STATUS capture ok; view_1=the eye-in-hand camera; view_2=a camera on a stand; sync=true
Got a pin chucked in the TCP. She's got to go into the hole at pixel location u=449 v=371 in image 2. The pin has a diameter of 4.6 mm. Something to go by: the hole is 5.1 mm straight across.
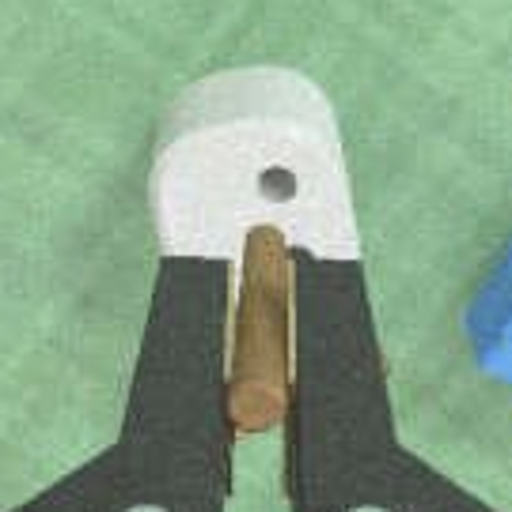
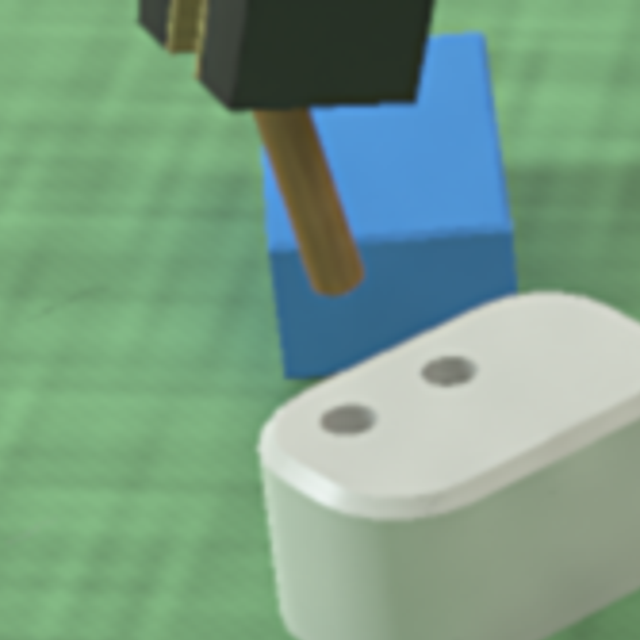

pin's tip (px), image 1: [265, 241]
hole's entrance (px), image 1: [295, 262]
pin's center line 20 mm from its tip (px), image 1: [262, 305]
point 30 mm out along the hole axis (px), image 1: [299, 404]
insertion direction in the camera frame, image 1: [-0.04, -0.49, 0.87]
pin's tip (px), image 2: [339, 282]
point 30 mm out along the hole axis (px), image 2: [418, 62]
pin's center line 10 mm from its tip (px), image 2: [306, 185]
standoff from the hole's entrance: 14.3 mm
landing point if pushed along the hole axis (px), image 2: [356, 427]
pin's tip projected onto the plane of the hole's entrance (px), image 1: [265, 184]
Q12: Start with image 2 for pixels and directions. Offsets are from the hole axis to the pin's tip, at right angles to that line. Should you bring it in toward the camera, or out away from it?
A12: Out away from it
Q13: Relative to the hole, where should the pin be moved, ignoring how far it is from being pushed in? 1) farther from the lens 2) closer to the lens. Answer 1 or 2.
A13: 1
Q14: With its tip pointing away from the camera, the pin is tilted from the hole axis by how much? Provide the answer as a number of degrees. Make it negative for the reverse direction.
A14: +5
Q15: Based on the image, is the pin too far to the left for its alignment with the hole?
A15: Yes
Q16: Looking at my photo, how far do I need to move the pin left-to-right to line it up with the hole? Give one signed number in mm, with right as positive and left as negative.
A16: +8.5 mm
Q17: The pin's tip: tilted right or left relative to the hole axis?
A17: right
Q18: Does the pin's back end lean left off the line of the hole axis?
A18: yes
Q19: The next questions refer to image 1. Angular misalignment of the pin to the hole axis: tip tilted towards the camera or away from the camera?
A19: away
